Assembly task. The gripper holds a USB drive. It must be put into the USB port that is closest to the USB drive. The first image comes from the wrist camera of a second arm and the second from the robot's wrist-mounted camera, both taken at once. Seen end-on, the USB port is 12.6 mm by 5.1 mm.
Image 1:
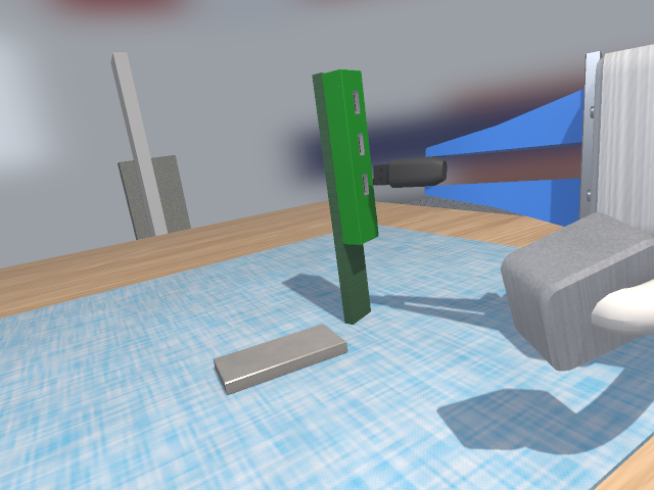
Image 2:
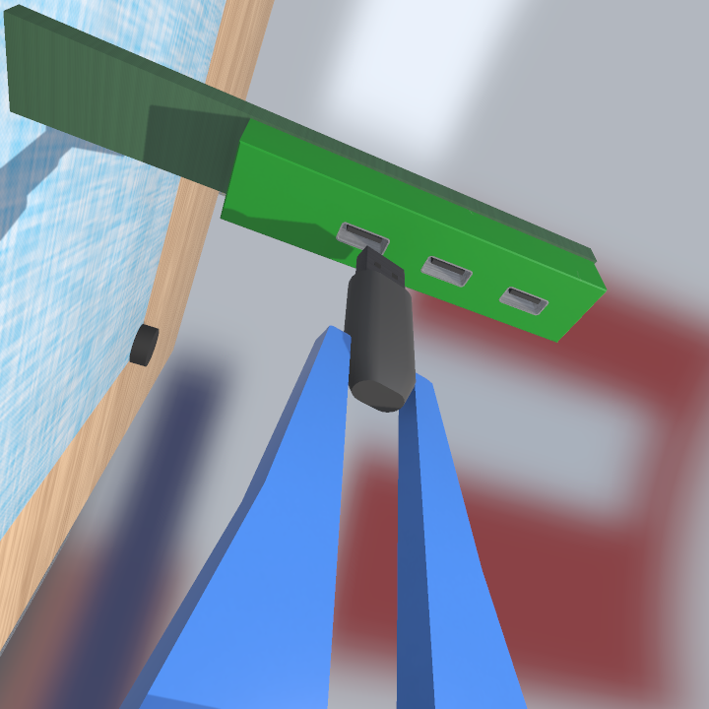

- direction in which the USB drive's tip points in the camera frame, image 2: [0.05, -0.70, 0.71]
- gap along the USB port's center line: 7.3 mm
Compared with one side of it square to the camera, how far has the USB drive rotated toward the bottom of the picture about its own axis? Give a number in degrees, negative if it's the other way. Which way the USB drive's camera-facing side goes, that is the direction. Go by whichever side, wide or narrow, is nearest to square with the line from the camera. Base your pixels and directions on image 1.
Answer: -8
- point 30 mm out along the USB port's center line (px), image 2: (358, 314)
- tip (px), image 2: (380, 263)
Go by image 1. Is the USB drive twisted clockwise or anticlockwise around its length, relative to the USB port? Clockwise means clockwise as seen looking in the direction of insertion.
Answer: clockwise
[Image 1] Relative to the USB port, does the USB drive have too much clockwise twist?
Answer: Yes.
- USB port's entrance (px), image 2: (362, 239)
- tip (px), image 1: (375, 175)
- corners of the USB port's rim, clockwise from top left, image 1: (362, 175), (366, 173), (368, 193), (364, 195)
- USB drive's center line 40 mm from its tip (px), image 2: (378, 380)
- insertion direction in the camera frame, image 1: [-0.79, -0.04, 0.61]
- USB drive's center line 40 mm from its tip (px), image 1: (437, 171)
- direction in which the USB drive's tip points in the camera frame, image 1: [-0.79, -0.04, 0.61]
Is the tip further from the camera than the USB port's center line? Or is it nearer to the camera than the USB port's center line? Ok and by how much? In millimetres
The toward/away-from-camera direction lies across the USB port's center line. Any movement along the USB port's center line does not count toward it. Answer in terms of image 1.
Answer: nearer, 0.4 mm
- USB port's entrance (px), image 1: (365, 184)
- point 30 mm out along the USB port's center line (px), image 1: (409, 182)
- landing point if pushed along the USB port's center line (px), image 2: (381, 247)
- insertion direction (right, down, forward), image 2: [0.05, -0.70, 0.71]
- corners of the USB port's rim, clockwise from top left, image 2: (344, 222), (389, 240), (381, 255), (336, 238)
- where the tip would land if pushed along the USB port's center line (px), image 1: (364, 176)
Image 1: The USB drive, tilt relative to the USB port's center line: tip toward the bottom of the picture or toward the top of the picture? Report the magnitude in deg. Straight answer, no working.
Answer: 0 deg
